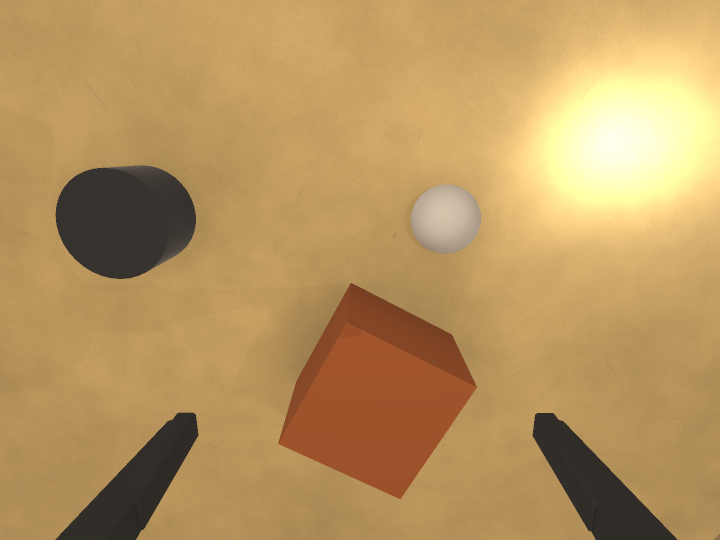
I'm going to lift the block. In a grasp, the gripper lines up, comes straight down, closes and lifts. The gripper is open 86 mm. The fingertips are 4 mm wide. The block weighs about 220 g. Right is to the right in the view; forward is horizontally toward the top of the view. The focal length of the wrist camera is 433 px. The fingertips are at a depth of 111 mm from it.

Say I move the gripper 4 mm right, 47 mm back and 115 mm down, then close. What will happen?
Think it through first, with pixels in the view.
Open fingertips: (293, 371) and (451, 371)
Their height above the table: 15 mm
Way in: clear.
The fingers overlap it by 42 mm from their tips.
Width at the pads: 76 mm
Once gripped, the pads press on it about 25° from head-on.
Weight: about 220 g
Center of mass: (373, 383), 2 mm horizontally from the middle of where it's gripped
The pads can hold that.
Answer: It's held firmly, and lifts cleanly.

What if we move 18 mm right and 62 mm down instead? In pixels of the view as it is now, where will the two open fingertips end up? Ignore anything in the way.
(301, 329) and (520, 329)

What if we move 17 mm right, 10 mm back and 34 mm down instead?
(287, 389) and (542, 390)

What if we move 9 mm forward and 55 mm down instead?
(249, 313) and (479, 313)

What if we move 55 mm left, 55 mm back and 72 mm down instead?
(149, 432) and (338, 432)

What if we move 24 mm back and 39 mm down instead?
(244, 416) and (484, 416)

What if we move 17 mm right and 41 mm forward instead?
(253, 272) and (625, 271)
